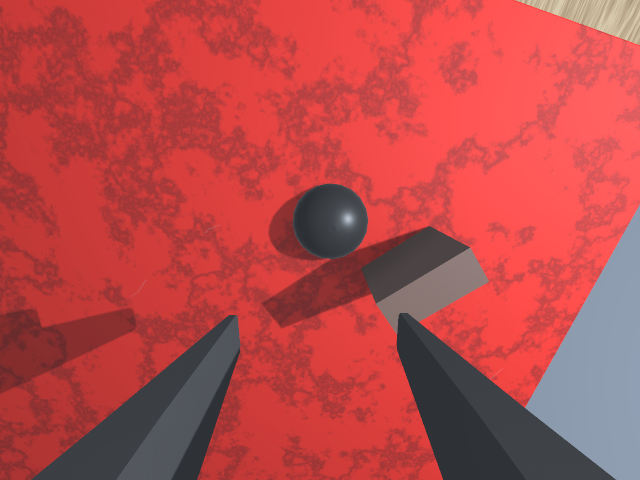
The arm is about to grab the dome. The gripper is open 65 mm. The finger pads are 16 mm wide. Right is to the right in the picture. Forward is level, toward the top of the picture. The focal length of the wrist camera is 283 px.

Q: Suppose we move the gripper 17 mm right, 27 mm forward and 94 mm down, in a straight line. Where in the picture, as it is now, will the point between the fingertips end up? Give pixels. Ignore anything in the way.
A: (342, 222)

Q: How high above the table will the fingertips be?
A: 37 mm

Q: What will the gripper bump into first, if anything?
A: Nothing
